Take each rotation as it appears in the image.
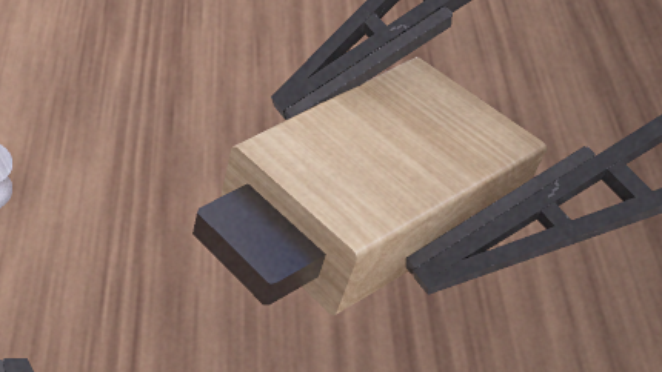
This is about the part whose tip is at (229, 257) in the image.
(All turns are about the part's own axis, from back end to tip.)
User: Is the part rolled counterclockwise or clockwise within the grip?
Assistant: Counterclockwise
